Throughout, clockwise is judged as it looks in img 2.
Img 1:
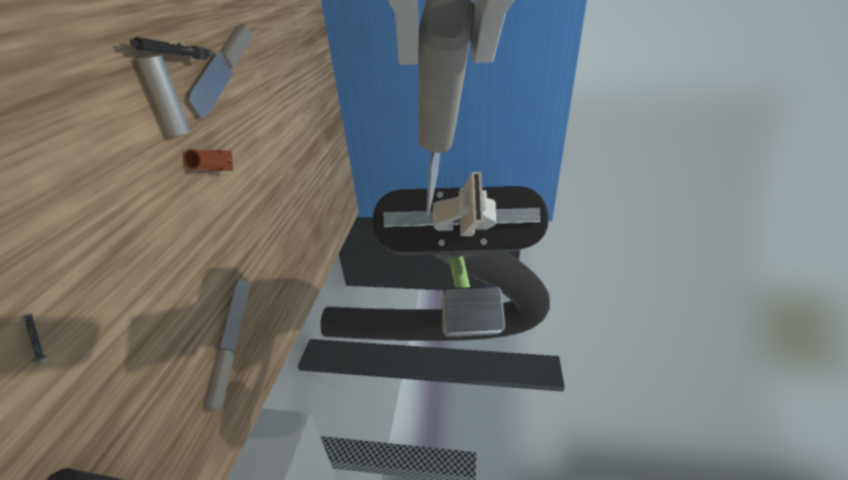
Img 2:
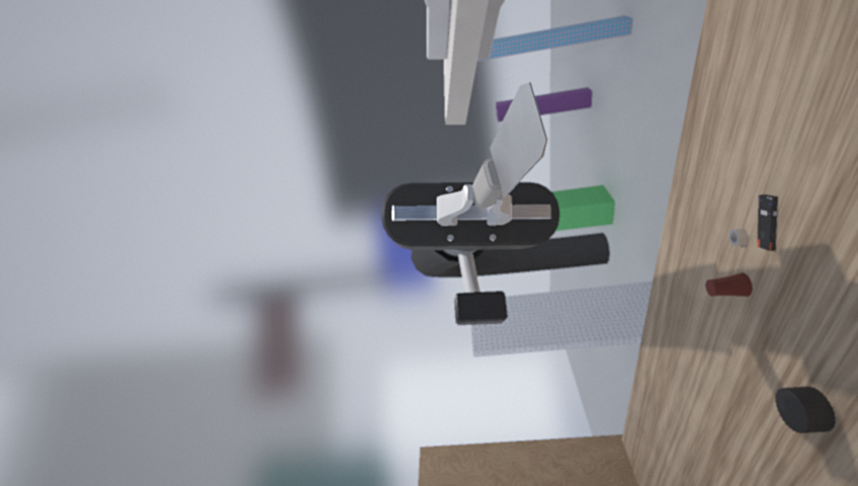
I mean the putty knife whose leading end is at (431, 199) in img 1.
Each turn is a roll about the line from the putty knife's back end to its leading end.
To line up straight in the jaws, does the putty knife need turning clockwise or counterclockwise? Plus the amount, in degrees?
13.9° clockwise
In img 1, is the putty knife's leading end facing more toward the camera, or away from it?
away
